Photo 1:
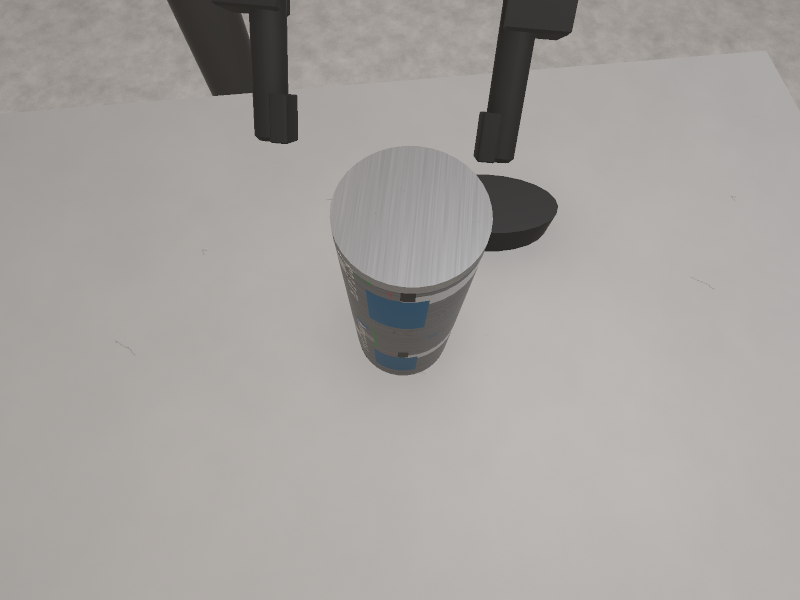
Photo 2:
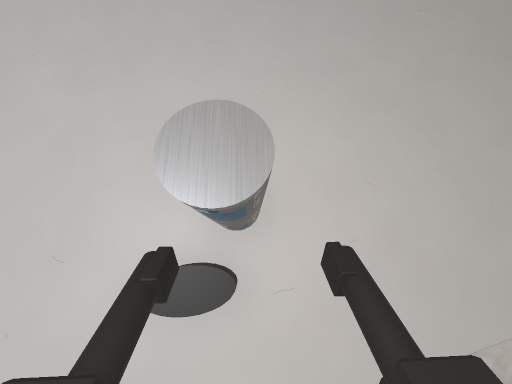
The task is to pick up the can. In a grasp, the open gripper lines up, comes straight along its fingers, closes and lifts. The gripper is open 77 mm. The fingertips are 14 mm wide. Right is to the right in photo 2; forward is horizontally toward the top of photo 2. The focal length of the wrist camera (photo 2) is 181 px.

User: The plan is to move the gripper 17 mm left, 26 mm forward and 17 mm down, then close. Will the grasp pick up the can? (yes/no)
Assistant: no
